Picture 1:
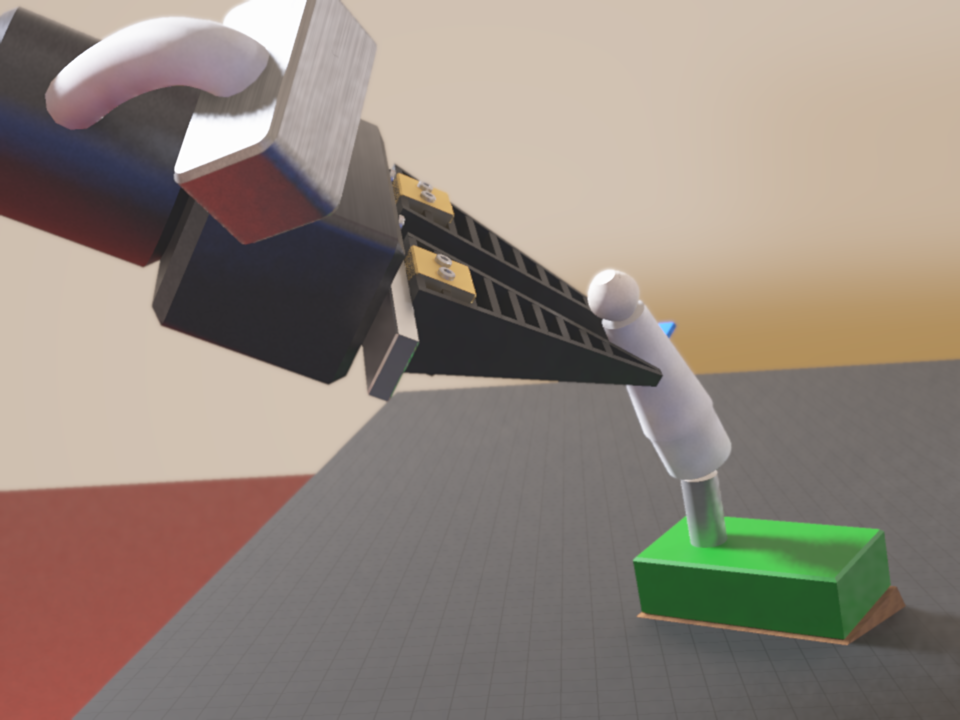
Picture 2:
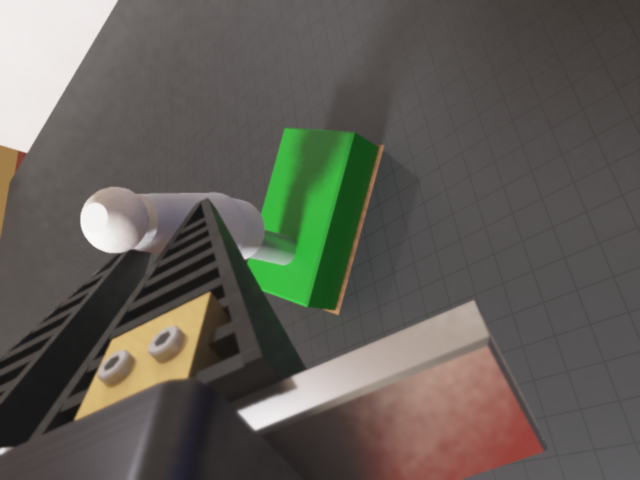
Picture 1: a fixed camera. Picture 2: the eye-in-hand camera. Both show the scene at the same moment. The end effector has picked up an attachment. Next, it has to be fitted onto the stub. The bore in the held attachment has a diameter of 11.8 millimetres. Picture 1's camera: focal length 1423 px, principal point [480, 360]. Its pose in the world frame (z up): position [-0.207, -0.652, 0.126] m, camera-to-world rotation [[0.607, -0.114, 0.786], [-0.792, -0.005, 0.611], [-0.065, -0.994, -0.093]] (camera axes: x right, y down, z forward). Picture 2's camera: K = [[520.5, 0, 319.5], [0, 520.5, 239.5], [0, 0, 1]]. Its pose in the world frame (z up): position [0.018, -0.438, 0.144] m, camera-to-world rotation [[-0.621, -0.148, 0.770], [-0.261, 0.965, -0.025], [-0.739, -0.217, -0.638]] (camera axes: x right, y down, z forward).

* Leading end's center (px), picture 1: [699, 456]
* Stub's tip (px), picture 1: [698, 474]
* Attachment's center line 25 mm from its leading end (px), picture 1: [667, 396]
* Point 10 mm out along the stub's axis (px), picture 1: [694, 444]
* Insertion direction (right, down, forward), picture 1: [0.18, 0.95, 0.25]
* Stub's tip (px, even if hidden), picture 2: [244, 240]
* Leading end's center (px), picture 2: [236, 230]
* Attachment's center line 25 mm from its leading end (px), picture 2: [200, 227]
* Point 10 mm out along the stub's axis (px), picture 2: [223, 234]
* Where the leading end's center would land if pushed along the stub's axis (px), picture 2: [251, 234]
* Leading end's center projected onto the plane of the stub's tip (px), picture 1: [702, 478]
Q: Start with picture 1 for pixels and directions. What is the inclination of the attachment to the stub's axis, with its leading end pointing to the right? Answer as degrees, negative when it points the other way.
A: 15
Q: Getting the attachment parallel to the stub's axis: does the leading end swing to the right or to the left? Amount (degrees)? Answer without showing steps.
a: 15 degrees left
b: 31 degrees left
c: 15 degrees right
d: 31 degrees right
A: a
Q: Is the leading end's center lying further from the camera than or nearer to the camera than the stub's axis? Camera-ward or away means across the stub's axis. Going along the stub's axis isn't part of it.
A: Nearer
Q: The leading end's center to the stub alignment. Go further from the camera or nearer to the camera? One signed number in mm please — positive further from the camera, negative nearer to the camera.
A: 3.5
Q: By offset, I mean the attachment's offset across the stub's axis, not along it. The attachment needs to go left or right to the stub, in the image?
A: Left
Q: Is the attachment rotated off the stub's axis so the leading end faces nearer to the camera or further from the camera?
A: Further
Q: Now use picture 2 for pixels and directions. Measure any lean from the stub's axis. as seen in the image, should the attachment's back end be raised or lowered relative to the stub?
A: it should be raised.
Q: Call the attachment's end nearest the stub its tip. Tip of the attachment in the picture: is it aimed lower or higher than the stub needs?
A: higher
